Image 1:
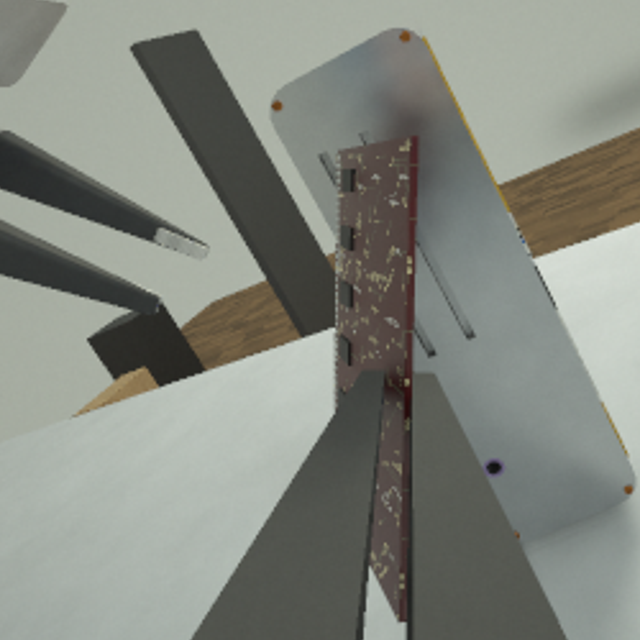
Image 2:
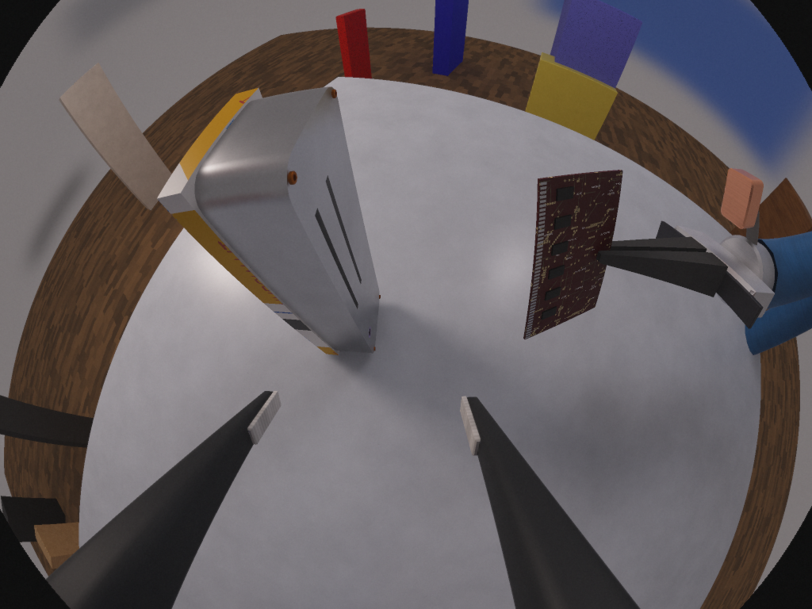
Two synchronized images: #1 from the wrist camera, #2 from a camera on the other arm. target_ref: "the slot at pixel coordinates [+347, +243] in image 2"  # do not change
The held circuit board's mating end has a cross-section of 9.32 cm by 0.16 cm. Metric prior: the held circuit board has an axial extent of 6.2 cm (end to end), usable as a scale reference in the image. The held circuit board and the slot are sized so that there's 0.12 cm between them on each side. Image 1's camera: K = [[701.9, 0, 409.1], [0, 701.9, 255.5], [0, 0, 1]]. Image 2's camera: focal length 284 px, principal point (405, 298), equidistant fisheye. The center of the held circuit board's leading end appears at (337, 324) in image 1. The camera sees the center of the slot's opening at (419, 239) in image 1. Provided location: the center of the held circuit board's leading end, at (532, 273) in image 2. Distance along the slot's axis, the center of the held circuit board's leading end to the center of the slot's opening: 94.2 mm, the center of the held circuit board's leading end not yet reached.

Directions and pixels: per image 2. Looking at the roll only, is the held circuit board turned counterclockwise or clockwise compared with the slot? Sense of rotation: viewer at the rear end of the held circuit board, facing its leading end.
clockwise

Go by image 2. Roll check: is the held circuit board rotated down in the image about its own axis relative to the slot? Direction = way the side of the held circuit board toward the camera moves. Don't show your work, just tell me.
no

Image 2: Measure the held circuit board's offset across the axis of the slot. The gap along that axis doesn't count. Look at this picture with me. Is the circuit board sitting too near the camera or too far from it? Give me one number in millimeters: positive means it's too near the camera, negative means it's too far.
+18.6 mm

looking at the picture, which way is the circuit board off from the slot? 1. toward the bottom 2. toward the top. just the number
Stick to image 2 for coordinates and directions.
1

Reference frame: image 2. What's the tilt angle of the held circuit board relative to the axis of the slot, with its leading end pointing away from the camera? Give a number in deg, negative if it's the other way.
-12

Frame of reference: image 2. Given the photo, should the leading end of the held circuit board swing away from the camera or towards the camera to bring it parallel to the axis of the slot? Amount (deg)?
12 degrees away

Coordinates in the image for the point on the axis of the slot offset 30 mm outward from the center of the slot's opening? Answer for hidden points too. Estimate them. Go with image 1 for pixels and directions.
(418, 260)

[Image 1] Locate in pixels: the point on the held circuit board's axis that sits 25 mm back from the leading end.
(360, 344)

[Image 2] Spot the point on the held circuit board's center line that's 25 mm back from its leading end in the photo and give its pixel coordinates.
(568, 260)

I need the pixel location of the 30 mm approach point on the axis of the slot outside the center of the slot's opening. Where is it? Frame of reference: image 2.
(403, 244)

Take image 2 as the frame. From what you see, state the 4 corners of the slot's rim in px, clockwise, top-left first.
(327, 175), (361, 279), (360, 284), (325, 181)

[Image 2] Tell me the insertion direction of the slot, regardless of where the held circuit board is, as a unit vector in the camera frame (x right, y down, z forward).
[-1.00, -0.05, 0.04]

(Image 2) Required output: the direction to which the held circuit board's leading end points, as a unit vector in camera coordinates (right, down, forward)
[-0.95, 0.30, -0.12]

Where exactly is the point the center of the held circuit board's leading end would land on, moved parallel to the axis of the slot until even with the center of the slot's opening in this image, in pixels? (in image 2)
(337, 263)

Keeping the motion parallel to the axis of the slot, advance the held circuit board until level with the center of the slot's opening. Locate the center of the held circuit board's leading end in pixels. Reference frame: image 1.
(366, 237)
